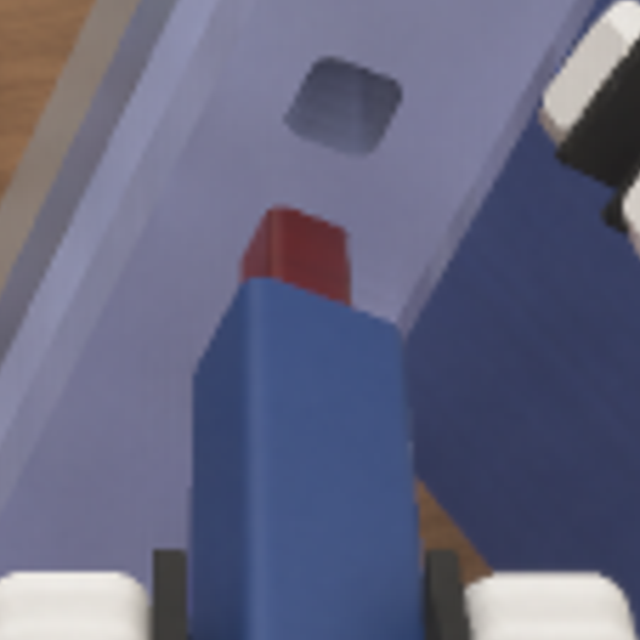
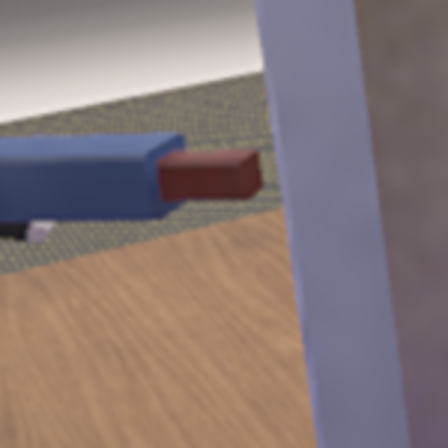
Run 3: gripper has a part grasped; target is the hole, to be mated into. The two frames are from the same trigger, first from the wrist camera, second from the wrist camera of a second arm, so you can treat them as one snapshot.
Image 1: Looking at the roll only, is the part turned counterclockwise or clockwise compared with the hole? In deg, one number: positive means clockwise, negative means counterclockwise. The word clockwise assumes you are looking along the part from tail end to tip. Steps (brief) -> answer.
Across its tip, its midline runs from (253, 233) to (335, 263)
Matched to the hole, that would run from (253, 233) to (335, 263)
So it's rolled about 0°
Answer: 0

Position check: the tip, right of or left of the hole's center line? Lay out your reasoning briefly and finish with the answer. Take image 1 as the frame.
Tip at (294, 248), hole at (344, 107)
Gap along the axis ≈ 8.2 mm
Pushed straight in, it lands at (291, 168)
Its miss has a component of 55.5 px left
Scale that way ≈ 17.71 px/mm
Offset = 55.5 / 17.71 = 3.1 mm
Answer: Left

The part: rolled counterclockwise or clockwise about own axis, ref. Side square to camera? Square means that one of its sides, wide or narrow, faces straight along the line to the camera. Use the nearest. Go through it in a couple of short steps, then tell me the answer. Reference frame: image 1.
Across its tip, its midline runs from (253, 233) to (335, 263)
Square to the camera, that would run from (249, 249) to (339, 247)
So it's rolled about 26° clockwise
Answer: Clockwise

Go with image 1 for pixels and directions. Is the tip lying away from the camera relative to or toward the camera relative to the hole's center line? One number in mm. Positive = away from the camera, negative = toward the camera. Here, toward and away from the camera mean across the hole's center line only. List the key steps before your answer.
Image 1: tip at (294, 248), hole at (344, 107)
Image 2: tip at (252, 175), hole at (311, 133)
Let g be the gap along the axis, d the offset away from image 1's camera, and s the offset to the right in image 1
s ≈ -3.1 mm
In image 1 it looks 7.5 mm out along the axis: 0.51 g + 0.86 d + 0.02 s = 7.5
In image 2 it looks 6.4 mm out along the axis: 0.91 g + 0.08 d + 0.42 s = 6.4
Solving: g = 8.1 mm, d = 4.0 mm
Answer: 4.0

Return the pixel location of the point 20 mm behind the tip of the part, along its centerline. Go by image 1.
(301, 479)

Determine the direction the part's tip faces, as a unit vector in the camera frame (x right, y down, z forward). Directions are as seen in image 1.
[0.03, -0.47, 0.88]

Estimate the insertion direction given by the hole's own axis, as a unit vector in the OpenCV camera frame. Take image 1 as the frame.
[0.03, -0.47, 0.88]

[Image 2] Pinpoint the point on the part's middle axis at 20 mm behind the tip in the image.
(91, 177)

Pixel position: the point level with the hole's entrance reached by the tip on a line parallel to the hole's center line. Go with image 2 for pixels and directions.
(321, 173)
